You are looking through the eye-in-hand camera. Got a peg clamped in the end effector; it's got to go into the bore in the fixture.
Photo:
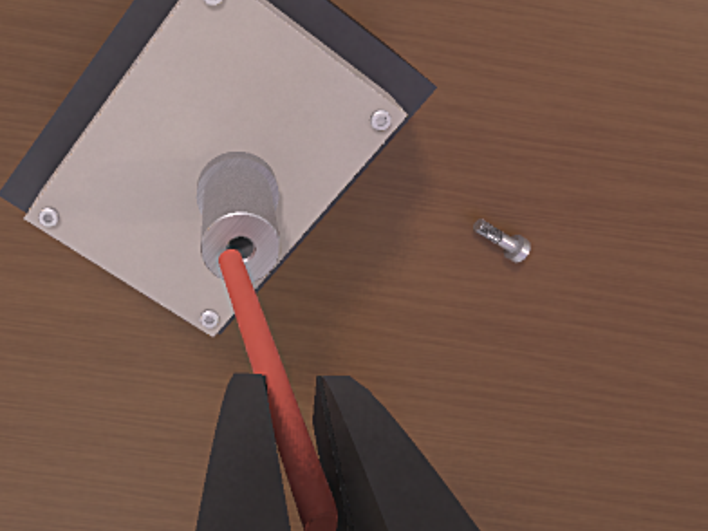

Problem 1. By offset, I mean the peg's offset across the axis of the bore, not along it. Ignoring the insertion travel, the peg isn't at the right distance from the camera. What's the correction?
Bring it closer to the camera.

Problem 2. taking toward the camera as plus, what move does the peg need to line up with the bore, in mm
+1.9 mm

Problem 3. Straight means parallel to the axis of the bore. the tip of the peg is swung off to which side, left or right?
left

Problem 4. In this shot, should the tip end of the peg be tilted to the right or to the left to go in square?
It should be tilted to the right.

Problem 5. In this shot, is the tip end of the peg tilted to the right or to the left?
It's tilted to the left.

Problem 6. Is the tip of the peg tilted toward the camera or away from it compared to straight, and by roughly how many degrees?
Toward the camera, 5.1°

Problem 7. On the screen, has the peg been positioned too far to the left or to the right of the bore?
It has been positioned too far to the left.

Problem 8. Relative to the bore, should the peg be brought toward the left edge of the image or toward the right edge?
It should be brought toward the right edge.
